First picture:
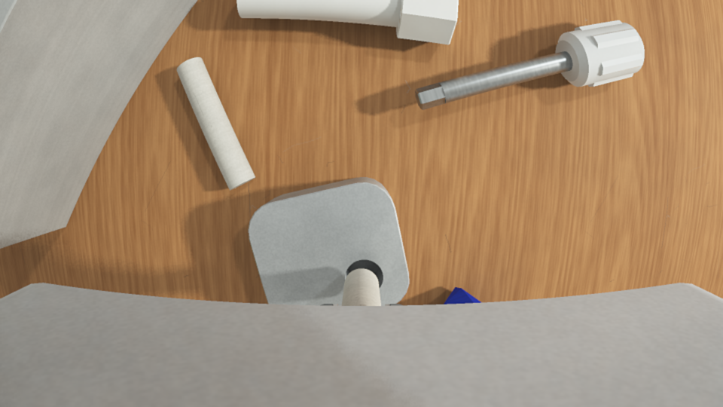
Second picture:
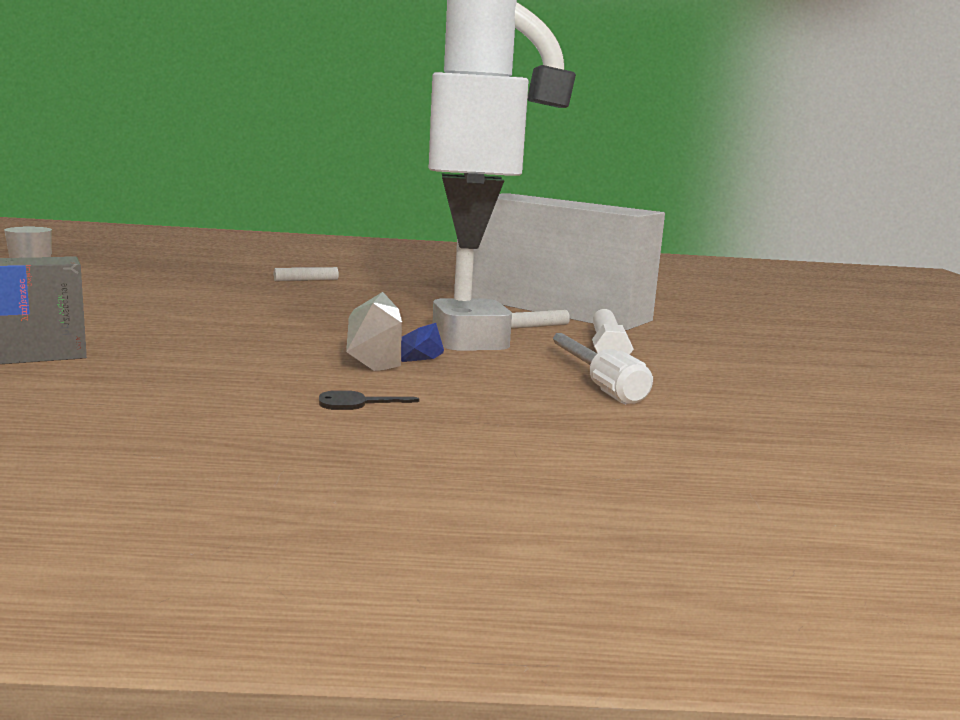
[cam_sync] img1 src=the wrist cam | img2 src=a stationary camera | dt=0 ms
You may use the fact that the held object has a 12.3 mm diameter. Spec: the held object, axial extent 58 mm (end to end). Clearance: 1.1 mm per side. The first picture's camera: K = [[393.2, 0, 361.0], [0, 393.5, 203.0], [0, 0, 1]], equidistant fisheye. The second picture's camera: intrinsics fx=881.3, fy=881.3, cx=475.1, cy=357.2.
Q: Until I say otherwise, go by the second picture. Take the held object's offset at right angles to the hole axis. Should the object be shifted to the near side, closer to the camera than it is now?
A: Yes
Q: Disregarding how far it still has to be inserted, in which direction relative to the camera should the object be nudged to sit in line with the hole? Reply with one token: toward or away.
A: toward
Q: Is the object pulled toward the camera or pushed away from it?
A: pushed
